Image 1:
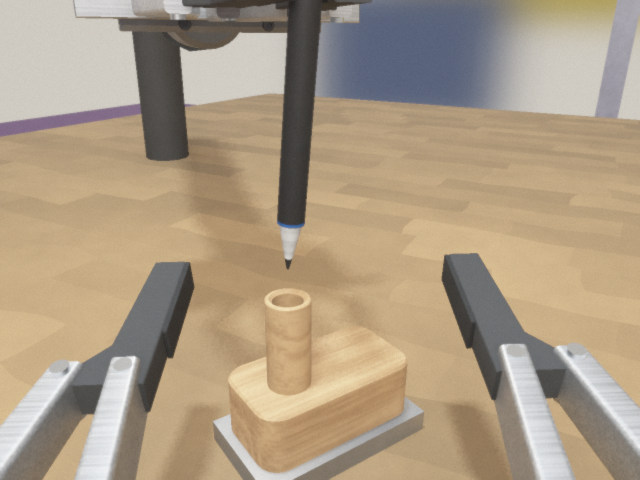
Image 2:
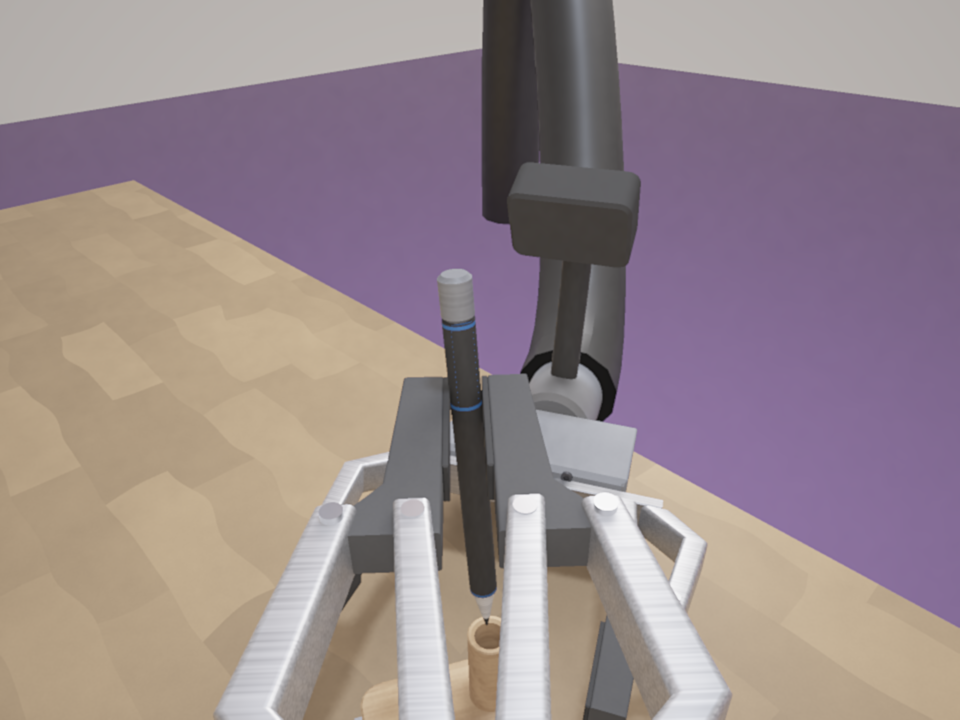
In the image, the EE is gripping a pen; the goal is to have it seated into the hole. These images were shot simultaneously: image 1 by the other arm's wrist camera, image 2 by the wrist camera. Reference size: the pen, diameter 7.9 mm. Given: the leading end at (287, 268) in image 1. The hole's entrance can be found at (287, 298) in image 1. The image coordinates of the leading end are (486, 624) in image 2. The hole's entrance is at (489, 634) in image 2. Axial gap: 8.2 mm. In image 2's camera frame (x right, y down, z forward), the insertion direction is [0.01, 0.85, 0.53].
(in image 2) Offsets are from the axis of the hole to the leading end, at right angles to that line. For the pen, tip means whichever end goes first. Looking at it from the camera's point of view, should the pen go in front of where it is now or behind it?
behind
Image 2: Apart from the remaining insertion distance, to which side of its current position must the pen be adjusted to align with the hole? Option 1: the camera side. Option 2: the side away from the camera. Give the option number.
2
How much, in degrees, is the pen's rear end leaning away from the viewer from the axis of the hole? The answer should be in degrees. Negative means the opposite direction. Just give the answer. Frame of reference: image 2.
4.5
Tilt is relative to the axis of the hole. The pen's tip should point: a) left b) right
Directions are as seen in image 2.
a
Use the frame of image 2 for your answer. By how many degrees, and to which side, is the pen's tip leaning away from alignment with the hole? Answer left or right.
3.2 degrees, right
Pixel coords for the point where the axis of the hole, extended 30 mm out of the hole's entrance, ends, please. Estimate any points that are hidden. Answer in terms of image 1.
(286, 200)
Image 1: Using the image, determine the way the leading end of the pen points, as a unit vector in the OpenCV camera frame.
[-0.09, 0.90, 0.42]
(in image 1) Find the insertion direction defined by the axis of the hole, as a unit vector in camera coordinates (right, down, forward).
[-0.01, 0.93, 0.37]
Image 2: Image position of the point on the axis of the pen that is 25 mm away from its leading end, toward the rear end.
(480, 560)
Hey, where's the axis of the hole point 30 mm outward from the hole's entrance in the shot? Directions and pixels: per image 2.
(488, 566)
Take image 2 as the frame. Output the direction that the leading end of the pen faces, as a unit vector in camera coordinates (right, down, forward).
[0.07, 0.89, 0.46]
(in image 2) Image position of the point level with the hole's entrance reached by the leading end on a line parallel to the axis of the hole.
(487, 641)
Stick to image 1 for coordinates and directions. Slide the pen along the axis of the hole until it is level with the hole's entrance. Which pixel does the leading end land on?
(288, 293)
